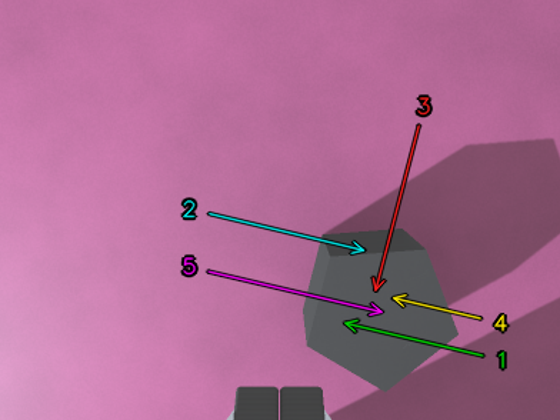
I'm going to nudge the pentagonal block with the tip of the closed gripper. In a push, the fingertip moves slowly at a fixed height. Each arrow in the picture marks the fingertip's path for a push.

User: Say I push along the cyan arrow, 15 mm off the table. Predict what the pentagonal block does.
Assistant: It slides, and turns clockwise by about 35° (seen from above).
